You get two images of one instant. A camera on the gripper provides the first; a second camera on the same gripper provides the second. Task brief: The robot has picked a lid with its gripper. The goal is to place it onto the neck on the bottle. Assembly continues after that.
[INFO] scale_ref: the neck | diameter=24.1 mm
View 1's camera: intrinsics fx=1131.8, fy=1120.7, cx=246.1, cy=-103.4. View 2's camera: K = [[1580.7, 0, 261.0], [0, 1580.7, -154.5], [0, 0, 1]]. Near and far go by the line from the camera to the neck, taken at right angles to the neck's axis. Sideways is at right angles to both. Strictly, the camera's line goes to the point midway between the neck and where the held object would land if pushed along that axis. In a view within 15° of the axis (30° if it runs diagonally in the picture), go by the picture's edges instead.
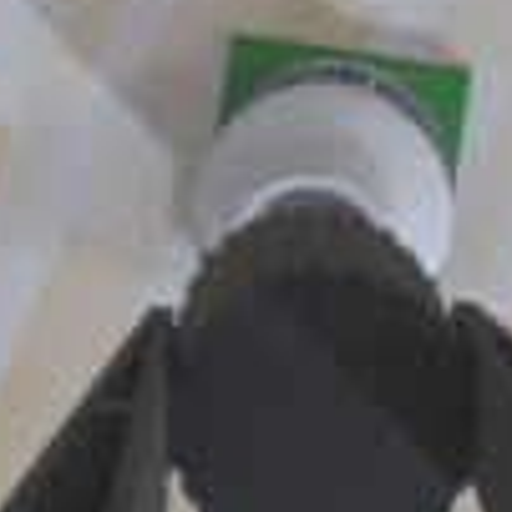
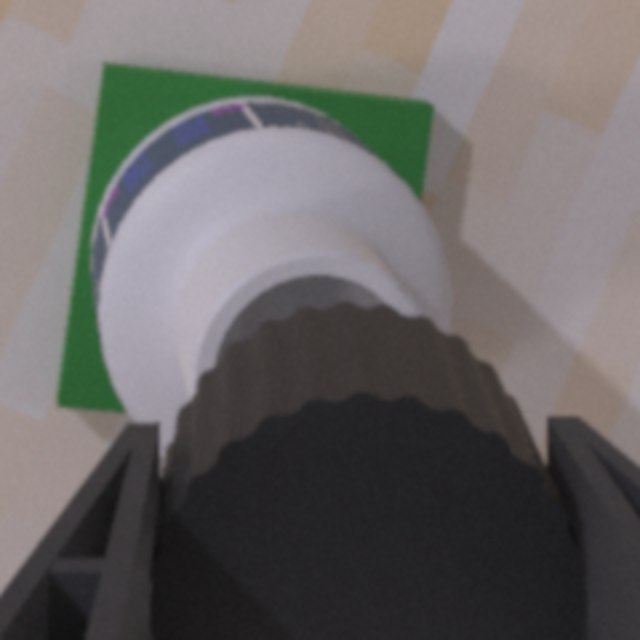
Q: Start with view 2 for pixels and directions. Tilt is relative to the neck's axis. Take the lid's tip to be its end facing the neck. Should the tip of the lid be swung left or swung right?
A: It should be swung left.
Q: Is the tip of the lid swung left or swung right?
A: It's swung right.
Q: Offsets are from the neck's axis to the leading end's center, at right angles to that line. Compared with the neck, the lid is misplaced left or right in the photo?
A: Left
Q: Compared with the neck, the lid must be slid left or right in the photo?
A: Right
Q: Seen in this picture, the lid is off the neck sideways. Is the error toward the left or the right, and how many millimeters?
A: Toward the left, 1.7 mm
